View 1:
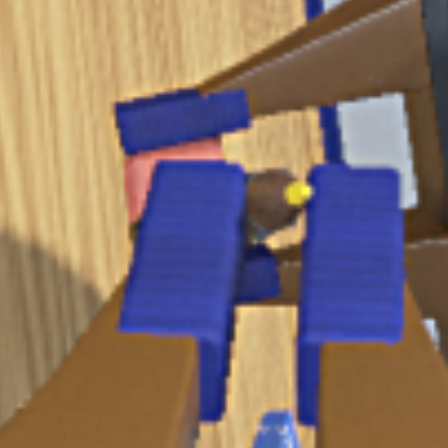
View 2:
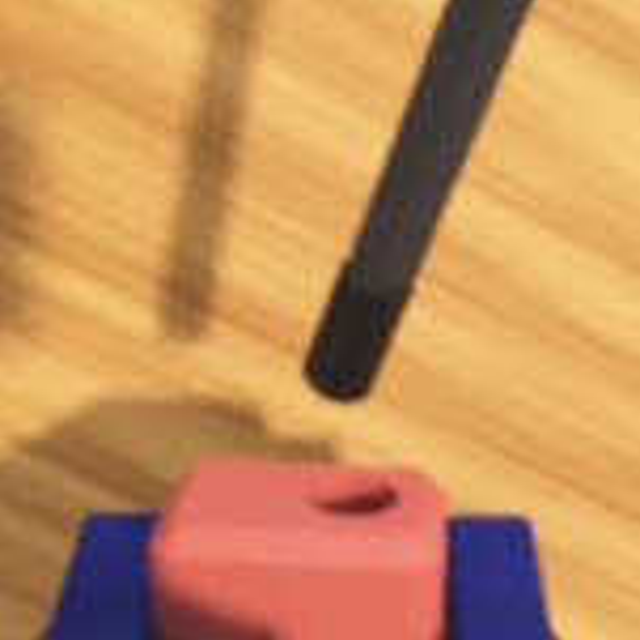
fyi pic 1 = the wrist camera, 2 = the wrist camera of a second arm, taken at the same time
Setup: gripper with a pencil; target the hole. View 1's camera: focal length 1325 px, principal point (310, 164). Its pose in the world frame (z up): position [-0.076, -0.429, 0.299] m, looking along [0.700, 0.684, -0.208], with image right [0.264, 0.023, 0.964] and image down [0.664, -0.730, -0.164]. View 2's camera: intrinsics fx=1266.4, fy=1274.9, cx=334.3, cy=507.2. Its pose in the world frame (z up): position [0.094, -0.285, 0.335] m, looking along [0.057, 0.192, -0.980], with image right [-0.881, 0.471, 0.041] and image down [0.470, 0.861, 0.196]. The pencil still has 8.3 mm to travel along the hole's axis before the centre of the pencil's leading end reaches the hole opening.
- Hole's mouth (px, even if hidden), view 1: (175, 202)
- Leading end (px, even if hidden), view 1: (147, 232)
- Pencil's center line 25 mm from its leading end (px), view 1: (163, 228)
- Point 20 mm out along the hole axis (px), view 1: (174, 238)
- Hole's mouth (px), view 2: (353, 496)
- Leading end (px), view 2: (332, 388)
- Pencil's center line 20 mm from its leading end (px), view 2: (410, 195)
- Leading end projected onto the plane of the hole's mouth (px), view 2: (332, 471)
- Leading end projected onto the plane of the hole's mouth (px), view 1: (148, 217)
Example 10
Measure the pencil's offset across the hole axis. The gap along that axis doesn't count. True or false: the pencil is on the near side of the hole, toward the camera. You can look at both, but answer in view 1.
False
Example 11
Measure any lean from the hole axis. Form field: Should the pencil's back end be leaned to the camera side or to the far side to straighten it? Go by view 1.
The back end should be leaned 21.4° to the far side.
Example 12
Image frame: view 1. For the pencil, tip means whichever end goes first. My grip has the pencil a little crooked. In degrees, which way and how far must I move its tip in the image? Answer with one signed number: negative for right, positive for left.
-6.5°
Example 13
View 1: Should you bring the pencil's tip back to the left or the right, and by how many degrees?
The right, 6.5°
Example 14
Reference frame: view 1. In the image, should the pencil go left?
No
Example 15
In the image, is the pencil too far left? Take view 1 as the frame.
Yes
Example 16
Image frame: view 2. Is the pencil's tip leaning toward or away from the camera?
It's leaning away from the camera.
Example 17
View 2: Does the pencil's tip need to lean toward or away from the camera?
It needs to lean toward the camera.
